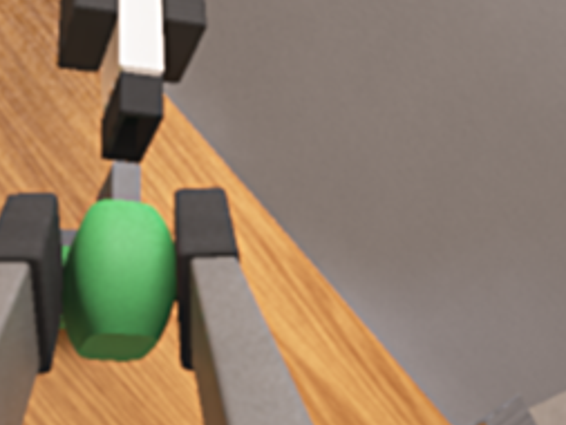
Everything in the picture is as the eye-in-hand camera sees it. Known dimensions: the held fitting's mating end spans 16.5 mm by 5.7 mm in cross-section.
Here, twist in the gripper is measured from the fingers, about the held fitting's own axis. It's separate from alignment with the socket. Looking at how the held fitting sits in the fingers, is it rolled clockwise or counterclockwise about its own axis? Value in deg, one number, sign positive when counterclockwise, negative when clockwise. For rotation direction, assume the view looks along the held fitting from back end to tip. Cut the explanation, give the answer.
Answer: -16
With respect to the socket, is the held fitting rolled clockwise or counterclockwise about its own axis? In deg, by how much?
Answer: 0°
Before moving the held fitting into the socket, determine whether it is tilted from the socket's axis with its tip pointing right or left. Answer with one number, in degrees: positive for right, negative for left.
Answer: 1
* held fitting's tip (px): (117, 180)
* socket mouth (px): (131, 139)
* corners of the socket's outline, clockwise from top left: (125, 115), (157, 119), (136, 161), (107, 158)
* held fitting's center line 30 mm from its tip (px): (117, 319)
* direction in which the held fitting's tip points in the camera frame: [-0.02, -0.85, 0.52]
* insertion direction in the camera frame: [-0.03, -0.84, 0.55]
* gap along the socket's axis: 11 mm
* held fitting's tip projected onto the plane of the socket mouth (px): (117, 136)
